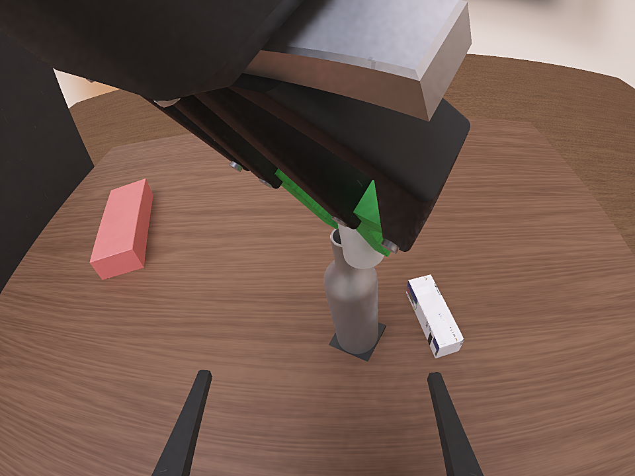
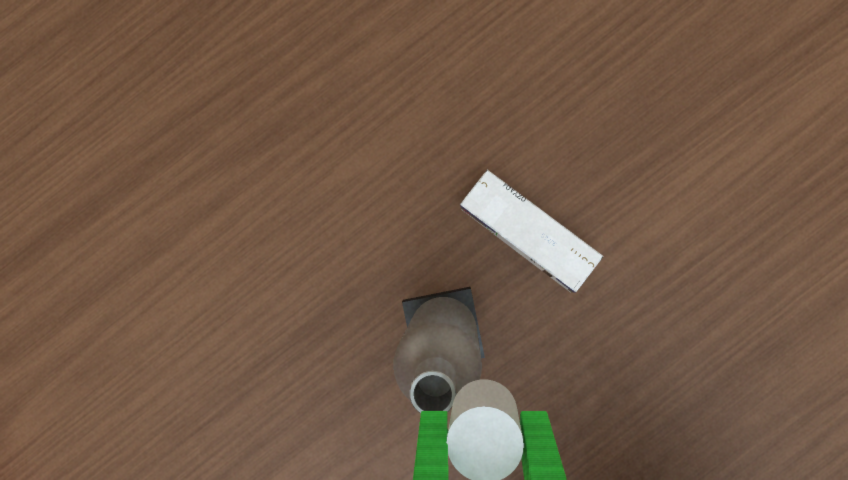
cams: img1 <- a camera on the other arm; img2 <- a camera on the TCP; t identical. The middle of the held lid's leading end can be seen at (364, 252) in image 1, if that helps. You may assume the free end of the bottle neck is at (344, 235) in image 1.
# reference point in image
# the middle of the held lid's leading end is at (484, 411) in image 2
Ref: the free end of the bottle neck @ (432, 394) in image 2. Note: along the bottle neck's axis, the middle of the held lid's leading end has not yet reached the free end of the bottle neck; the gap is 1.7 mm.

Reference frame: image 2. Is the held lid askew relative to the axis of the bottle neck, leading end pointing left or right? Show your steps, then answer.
Leading end at (484, 411)
20 mm back along its center line: (484, 434)
If it were straight, that would be at (487, 434)
The difference has a component of 2.8 px left
At about 4.17 px/mm, that's 2.8 / 4.17 = 0.7 mm
Its tail end leans asin(0.7 / 20) = 2° that way, so its leading end points right
=> Right

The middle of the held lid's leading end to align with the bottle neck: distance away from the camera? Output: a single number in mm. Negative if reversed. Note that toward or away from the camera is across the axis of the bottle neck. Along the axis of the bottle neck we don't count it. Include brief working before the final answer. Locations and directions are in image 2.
Image 2: leading end at (484, 411), bottle neck at (432, 394)
Image 1: leading end at (364, 252), bottle neck at (344, 235)
Let g be the gap along the axis, d the offset away from image 2's camera, and s the offset to the right in image 2
s ≈ 14.2 mm
In image 2 it looks 2.1 mm out along the axis: 0.25 g + 0.96 d - 0.14 s = 2.1
In image 1 it looks -8.5 mm out along the axis: 0.65 g - 0.54 d - 0.53 s = -8.5
Solving: g = 1.7 mm, d = 3.8 mm
=> -3.8
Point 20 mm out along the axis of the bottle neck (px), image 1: (339, 204)
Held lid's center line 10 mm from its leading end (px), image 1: (362, 237)
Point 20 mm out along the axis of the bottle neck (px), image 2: (429, 415)
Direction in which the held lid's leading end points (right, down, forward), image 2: [0.09, -0.02, 1.00]
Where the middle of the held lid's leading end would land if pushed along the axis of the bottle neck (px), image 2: (484, 409)
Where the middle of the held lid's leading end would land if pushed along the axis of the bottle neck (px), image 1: (364, 255)
